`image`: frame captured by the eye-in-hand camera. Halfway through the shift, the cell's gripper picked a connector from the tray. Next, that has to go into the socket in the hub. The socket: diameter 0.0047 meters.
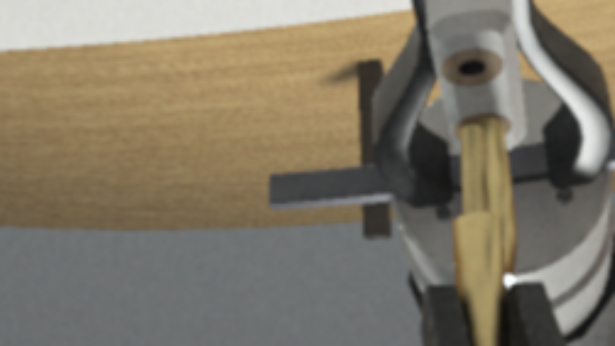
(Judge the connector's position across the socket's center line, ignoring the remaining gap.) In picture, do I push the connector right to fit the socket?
Yes

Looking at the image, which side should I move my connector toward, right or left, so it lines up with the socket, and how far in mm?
Right, 1.2 mm

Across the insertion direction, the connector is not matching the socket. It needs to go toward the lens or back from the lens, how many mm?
Toward the lens, 8.9 mm.

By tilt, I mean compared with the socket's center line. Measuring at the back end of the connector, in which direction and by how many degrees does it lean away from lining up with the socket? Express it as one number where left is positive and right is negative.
+2°

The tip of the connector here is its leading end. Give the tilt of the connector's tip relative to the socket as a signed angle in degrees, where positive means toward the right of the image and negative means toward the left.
+2°
